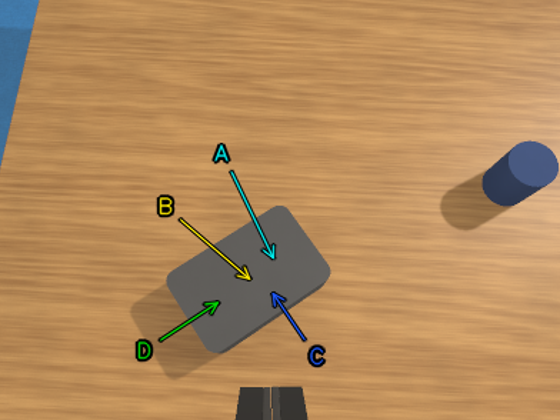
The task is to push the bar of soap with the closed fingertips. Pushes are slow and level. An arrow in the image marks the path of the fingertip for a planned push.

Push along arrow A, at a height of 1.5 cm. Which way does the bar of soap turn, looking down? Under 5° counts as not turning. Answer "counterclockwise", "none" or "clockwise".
clockwise
